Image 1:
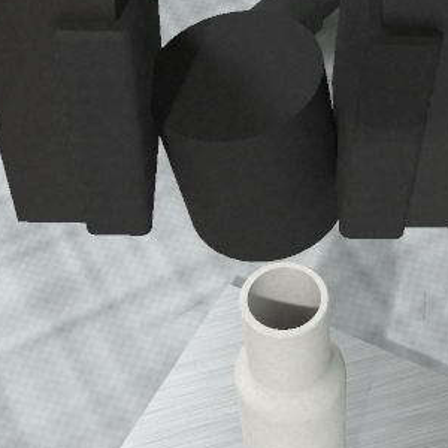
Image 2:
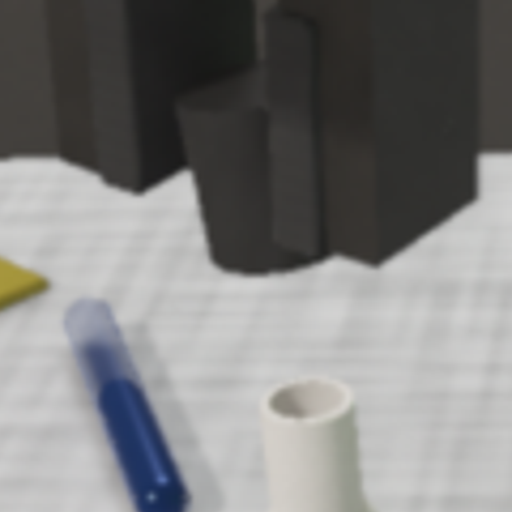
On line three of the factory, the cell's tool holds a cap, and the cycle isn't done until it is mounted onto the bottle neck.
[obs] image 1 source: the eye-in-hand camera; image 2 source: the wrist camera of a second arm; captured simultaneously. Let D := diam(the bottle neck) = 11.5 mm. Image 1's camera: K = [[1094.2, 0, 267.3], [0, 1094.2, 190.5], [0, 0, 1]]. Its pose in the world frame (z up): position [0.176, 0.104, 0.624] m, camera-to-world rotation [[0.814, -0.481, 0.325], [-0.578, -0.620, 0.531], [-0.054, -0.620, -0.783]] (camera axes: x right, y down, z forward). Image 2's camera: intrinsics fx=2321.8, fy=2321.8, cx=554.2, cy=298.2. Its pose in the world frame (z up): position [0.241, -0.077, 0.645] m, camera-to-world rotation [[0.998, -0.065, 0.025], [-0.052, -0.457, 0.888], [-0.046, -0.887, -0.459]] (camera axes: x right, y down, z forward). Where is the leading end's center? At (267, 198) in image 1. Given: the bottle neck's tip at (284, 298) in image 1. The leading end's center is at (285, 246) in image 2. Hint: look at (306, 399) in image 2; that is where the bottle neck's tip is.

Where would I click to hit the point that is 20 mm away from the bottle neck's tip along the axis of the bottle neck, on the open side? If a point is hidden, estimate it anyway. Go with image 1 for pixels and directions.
(276, 201)
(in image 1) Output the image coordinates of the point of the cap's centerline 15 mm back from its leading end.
(243, 108)
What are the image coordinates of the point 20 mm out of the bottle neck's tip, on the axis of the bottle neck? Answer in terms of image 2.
(290, 251)
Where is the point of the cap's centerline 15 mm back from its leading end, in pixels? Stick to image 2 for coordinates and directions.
(261, 126)
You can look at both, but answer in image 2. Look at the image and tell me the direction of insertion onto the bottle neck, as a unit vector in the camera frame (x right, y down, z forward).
[0.05, 0.89, 0.46]
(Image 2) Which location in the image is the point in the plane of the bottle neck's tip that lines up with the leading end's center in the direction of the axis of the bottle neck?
(302, 396)
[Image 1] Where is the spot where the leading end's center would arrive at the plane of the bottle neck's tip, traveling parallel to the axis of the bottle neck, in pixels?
(276, 296)
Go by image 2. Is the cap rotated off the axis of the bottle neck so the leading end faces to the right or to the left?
right
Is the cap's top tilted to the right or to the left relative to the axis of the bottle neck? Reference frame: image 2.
left
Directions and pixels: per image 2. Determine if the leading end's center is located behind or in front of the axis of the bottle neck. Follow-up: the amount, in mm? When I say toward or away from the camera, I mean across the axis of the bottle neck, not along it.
1 mm behind
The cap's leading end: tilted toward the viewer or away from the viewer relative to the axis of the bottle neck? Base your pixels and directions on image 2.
toward
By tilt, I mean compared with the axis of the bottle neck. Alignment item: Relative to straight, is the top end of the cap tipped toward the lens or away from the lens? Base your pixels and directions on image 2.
The top end is tipped 5° away from the lens.
